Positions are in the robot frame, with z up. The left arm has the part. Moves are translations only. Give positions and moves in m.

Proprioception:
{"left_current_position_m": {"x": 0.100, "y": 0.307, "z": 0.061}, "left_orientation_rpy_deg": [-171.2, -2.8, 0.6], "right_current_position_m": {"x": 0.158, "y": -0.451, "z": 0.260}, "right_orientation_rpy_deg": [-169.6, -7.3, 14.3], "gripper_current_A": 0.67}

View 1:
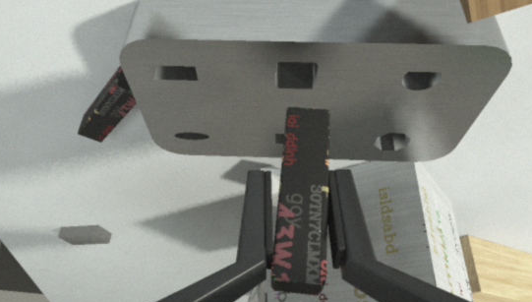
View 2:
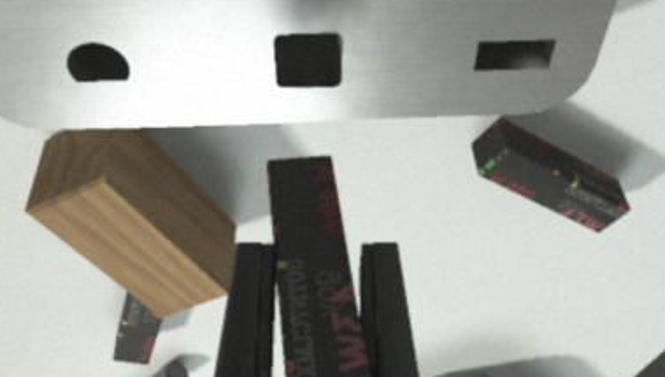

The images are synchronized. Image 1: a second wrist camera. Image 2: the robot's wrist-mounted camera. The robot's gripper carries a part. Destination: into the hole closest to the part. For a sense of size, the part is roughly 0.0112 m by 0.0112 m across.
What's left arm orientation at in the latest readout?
[-171.2, -2.8, 0.6]
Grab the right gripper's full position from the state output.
{"x": 0.158, "y": -0.451, "z": 0.260}
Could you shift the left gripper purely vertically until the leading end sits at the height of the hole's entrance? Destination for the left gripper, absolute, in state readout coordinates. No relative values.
{"x": 0.100, "y": 0.307, "z": 0.039}
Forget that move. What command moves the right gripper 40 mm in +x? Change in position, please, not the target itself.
{"x": 0.040, "y": 0.000, "z": 0.000}
